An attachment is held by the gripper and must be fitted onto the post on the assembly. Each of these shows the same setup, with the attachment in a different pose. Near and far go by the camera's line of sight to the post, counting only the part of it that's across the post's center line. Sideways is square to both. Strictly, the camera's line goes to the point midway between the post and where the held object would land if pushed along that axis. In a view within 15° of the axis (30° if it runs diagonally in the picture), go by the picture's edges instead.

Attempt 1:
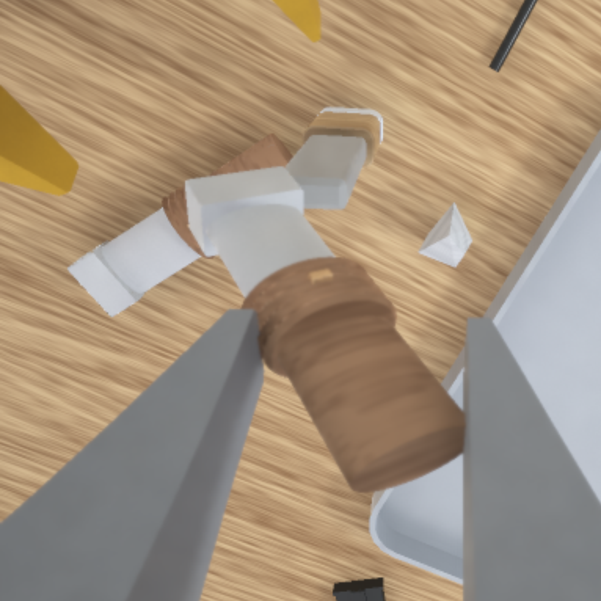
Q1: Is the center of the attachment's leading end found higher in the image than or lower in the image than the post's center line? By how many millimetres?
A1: Higher, 2 mm
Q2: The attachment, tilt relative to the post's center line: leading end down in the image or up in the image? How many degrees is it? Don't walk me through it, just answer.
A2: Up, 17°
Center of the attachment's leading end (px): (237, 197)

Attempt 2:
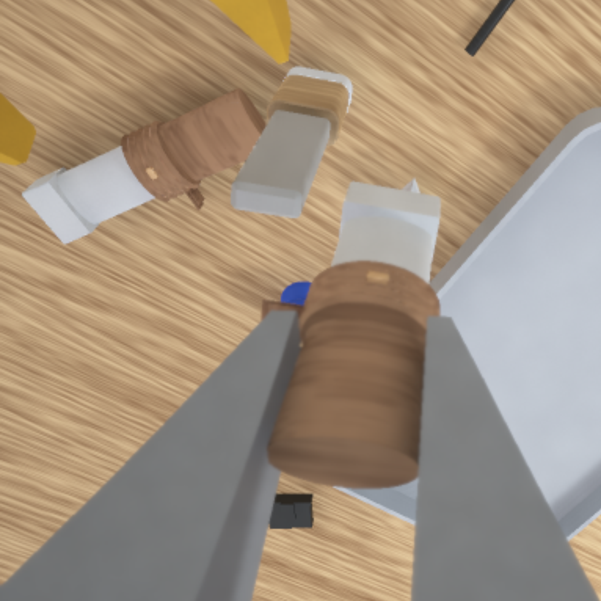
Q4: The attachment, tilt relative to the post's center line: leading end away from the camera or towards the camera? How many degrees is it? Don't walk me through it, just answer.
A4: 0°
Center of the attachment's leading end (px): (392, 212)

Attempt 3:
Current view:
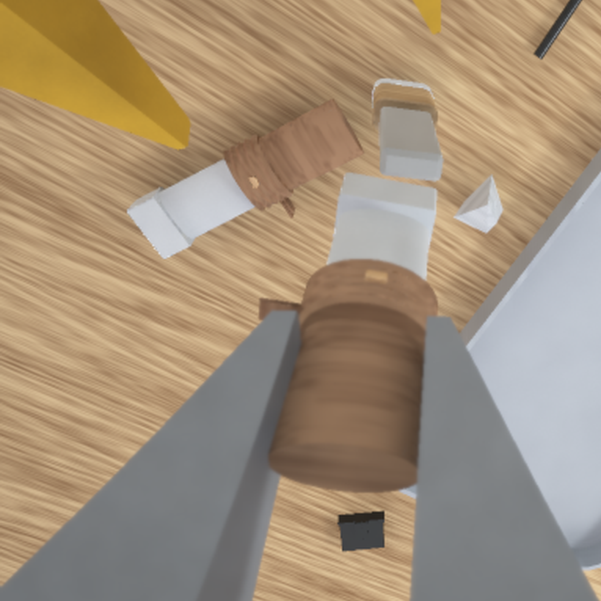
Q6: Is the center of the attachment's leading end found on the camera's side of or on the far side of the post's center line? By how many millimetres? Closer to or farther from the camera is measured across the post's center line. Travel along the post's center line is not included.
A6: Far side, 2 mm
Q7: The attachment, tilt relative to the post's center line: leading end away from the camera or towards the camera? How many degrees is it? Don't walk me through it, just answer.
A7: Towards, 8°
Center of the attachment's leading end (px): (388, 203)

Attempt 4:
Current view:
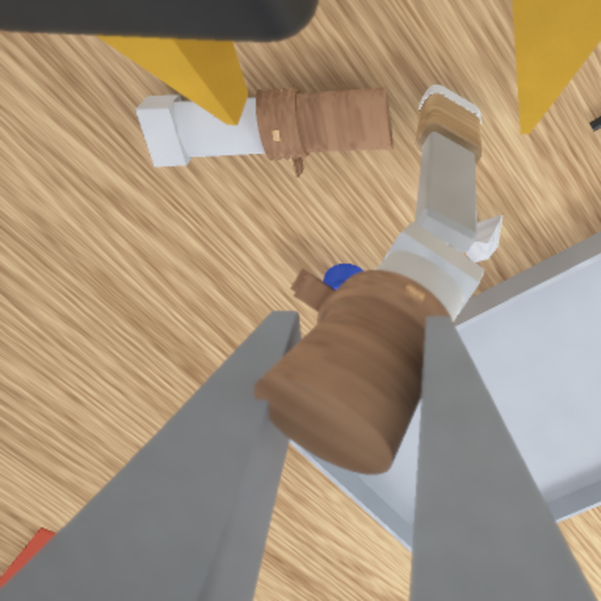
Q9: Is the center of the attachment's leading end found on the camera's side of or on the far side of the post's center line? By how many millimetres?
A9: Camera's side, 1 mm
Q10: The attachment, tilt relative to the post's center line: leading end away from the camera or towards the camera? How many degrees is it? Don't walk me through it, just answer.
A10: Away, 16°
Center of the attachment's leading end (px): (435, 265)
